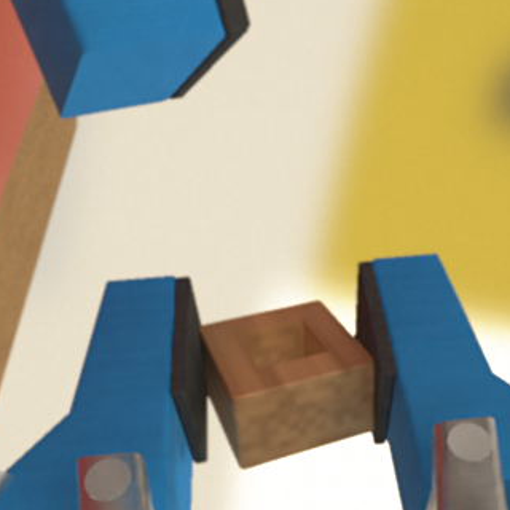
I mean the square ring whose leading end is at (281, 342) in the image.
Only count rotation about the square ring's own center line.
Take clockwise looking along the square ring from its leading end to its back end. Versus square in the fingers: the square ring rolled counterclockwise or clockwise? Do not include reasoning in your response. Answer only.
Counterclockwise

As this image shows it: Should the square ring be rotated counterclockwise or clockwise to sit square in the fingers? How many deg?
Clockwise, 17 degrees
